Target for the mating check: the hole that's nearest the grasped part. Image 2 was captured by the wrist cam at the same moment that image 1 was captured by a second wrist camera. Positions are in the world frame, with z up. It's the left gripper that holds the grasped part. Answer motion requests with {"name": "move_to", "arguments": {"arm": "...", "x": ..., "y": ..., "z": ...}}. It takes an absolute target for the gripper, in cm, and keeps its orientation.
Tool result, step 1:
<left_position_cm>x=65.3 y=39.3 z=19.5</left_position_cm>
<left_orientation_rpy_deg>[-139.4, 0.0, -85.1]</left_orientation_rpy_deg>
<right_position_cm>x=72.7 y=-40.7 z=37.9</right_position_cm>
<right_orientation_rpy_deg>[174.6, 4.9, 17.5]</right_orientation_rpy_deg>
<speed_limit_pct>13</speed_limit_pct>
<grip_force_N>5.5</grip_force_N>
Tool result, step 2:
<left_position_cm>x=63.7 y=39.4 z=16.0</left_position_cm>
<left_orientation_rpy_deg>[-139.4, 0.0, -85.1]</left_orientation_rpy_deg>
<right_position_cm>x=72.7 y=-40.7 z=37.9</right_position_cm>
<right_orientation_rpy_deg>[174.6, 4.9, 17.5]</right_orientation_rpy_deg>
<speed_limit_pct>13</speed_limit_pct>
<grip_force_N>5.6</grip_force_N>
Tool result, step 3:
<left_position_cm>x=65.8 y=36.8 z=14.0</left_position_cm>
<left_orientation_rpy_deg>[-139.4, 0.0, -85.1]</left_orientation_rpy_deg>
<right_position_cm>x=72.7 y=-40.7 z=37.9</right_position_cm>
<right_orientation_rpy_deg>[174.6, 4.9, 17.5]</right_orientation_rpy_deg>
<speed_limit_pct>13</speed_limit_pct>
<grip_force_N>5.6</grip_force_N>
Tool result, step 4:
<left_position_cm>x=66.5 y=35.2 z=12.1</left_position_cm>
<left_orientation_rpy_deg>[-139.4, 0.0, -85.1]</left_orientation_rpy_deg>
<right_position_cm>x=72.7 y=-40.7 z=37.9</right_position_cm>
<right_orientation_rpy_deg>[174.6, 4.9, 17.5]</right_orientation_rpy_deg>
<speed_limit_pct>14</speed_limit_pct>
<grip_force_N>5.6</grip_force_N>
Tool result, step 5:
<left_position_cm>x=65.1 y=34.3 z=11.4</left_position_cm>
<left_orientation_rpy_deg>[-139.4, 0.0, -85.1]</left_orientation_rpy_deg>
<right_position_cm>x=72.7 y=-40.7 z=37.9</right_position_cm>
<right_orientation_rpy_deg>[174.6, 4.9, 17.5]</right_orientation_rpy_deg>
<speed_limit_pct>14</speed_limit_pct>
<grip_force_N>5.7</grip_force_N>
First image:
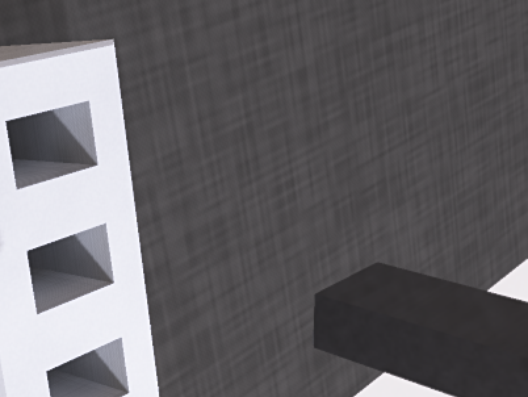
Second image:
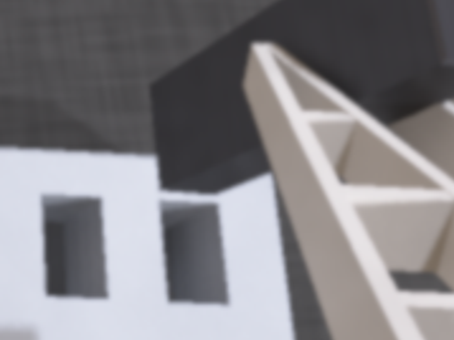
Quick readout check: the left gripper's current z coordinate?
11.4 cm
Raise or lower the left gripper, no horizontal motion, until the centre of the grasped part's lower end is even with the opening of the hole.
{"name": "move_to", "arguments": {"arm": "left", "x": 65.1, "y": 34.3, "z": 4.4}}
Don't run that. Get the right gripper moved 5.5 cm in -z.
{"name": "move_to", "arguments": {"arm": "right", "x": 72.7, "y": -40.7, "z": 32.4}}
